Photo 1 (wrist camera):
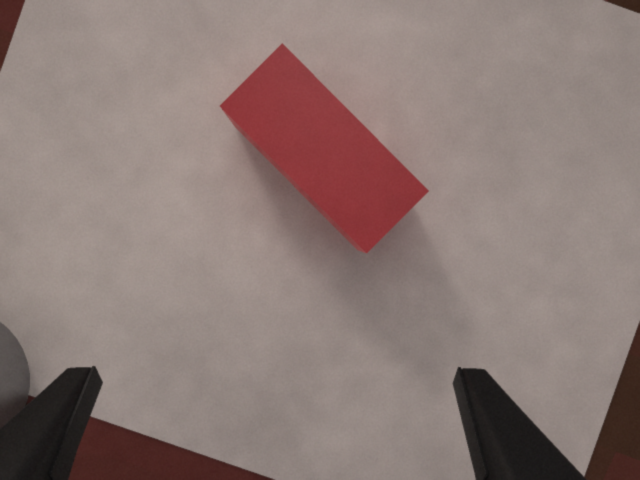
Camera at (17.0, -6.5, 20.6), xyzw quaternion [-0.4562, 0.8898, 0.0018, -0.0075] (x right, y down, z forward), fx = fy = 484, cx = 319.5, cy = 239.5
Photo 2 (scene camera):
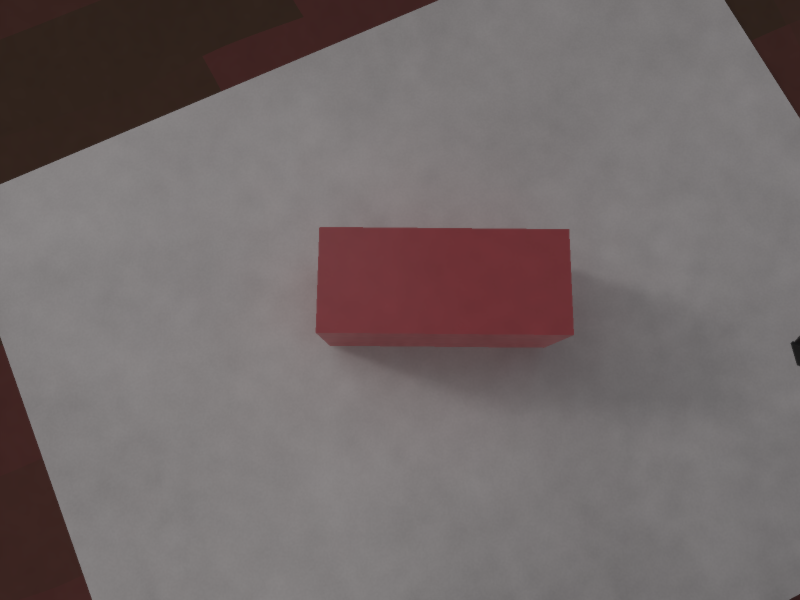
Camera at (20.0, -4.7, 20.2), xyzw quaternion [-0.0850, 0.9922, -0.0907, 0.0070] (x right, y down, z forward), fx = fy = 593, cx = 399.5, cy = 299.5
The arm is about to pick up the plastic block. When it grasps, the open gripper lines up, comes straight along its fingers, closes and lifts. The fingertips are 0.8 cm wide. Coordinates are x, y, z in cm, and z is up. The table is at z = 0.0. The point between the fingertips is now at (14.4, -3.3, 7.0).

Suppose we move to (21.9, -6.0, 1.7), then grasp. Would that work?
No.

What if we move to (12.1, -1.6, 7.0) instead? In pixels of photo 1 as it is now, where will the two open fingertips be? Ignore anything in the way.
(98, 479) and (453, 479)
